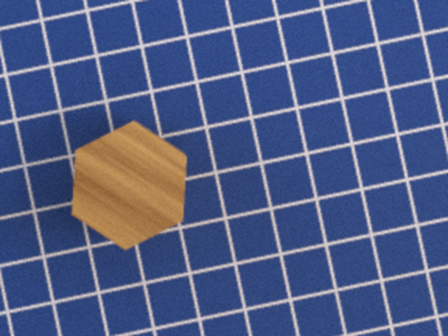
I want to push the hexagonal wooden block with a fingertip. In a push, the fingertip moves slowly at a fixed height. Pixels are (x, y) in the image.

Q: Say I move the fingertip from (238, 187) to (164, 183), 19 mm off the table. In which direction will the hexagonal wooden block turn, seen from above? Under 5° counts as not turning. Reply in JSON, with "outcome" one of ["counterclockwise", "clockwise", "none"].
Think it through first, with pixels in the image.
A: In the image, it goes mostly left.
The center of mass is at (130, 181).
The push's line passes through the center of mass.
Pushing left, through the center of mass, slides it with almost no turn.
Answer: {"outcome": "none"}
